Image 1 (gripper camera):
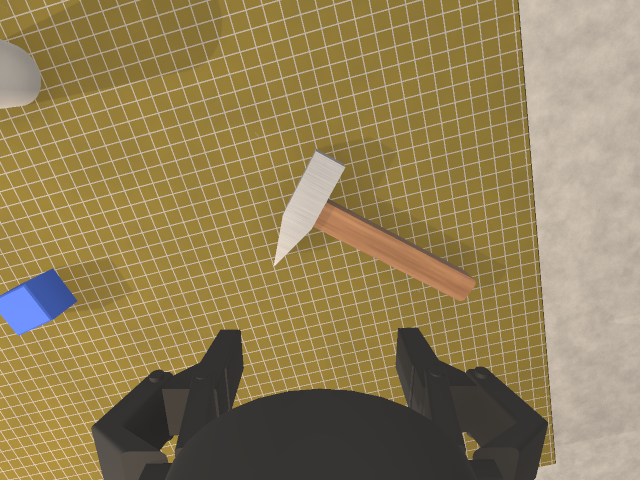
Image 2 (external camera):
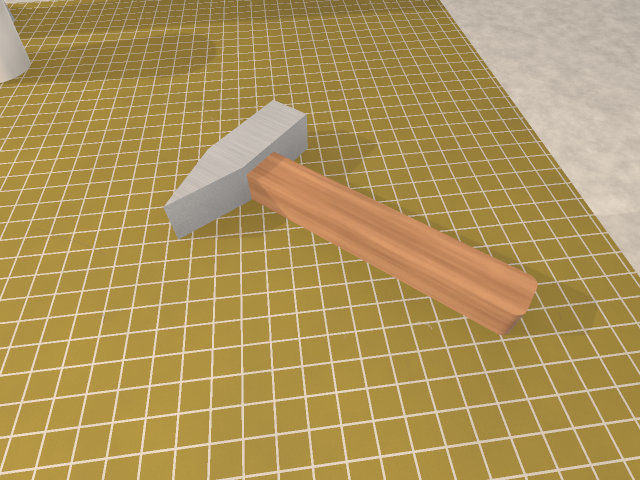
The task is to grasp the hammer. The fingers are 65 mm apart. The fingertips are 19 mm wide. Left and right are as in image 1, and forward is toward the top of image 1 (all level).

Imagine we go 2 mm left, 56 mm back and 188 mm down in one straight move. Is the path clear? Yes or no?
Yes
